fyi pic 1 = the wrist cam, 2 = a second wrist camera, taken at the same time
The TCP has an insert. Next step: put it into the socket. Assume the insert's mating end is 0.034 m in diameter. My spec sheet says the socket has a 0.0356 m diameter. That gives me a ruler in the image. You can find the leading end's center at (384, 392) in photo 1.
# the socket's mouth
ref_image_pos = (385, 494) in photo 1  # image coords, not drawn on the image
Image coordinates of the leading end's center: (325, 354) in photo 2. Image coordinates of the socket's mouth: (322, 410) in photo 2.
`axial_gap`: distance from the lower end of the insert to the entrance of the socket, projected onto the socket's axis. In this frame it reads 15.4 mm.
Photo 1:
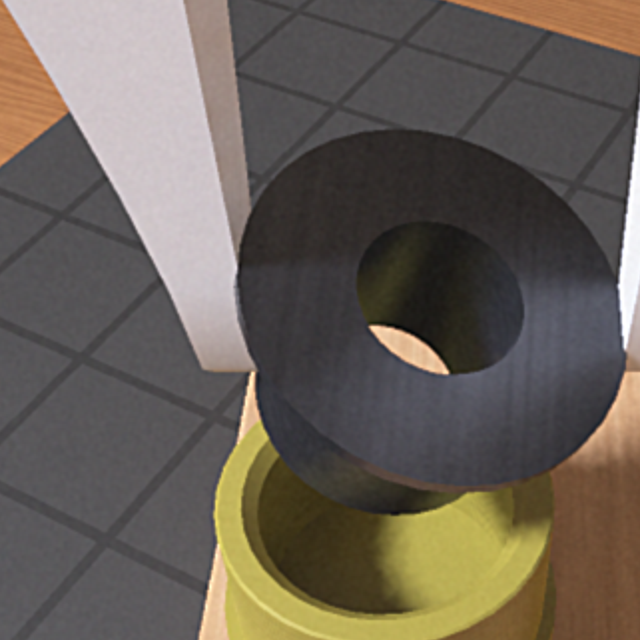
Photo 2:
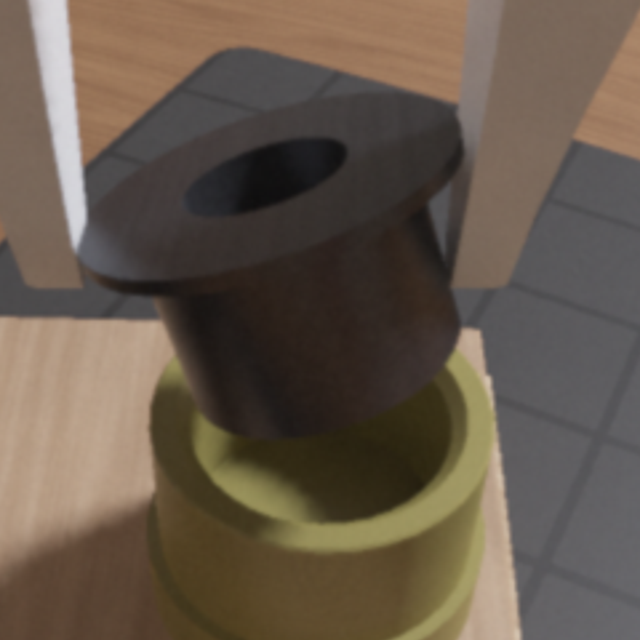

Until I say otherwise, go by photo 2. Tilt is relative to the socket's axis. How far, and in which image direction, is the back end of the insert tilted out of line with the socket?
19° to the left

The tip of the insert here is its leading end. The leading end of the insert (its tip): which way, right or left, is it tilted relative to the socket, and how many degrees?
Right, 19°

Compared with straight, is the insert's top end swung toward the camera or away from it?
The top end is swung away from the camera.

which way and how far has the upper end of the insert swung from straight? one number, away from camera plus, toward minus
+13°

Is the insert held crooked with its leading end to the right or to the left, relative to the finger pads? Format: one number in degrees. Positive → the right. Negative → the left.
18

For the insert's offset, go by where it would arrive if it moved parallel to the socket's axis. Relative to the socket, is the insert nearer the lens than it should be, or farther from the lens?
Nearer

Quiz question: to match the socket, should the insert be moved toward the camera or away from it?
Away from it
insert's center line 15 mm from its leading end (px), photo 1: (417, 337)
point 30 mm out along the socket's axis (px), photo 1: (376, 341)
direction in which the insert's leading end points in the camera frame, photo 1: [-0.30, 0.41, 0.86]
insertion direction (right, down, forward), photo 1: [0.00, 0.64, 0.77]
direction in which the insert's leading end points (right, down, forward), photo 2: [0.30, 0.83, 0.47]
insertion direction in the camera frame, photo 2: [0.00, 0.72, 0.69]
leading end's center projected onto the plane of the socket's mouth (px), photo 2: (321, 438)
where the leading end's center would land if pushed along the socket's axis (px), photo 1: (388, 466)

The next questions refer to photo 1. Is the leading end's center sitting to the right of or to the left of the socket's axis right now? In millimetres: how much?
right, 1 mm
